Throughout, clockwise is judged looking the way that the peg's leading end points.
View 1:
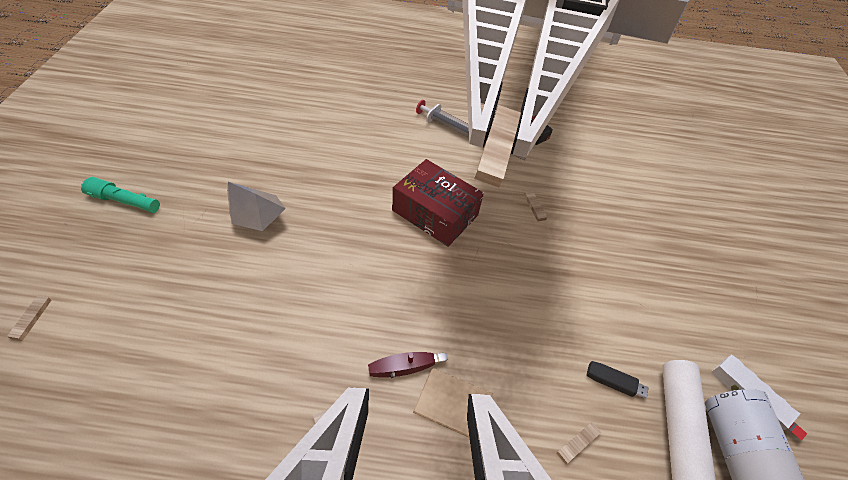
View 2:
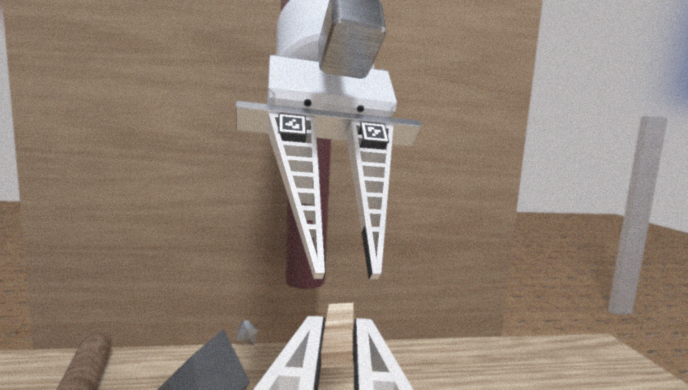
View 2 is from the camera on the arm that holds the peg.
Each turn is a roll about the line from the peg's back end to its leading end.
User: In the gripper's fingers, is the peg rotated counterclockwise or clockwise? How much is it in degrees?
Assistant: 7 deg counterclockwise
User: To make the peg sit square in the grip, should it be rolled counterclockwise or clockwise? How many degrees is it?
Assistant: 7 deg clockwise
